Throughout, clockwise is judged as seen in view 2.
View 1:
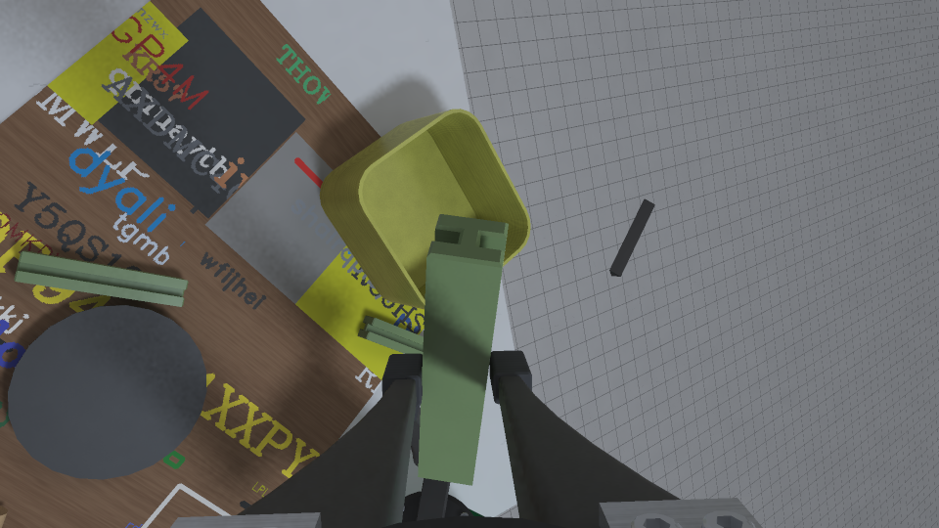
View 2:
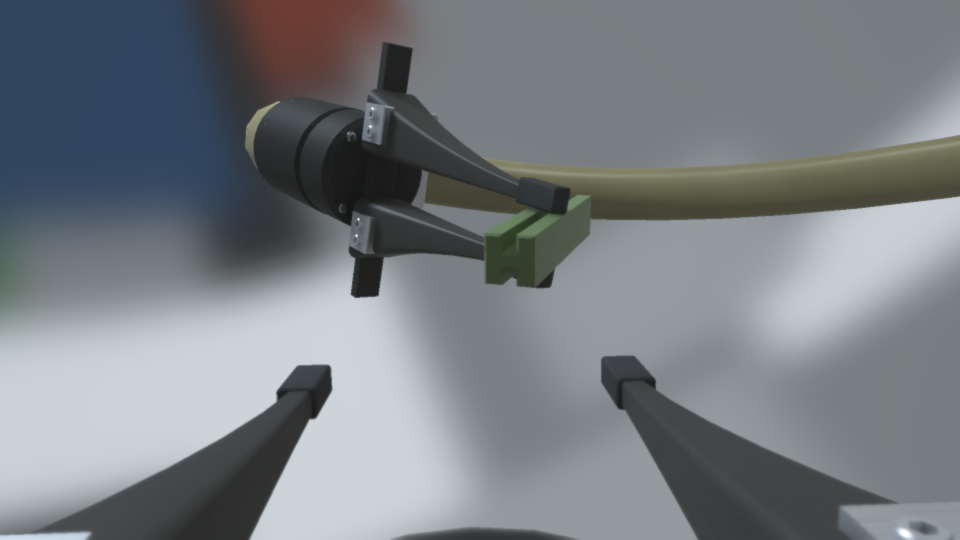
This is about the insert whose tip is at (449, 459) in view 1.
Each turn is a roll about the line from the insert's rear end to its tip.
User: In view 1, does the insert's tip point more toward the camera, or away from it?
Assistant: away
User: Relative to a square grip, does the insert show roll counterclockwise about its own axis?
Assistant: yes
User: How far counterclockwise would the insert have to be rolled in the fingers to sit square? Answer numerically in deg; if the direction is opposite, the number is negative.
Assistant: -10
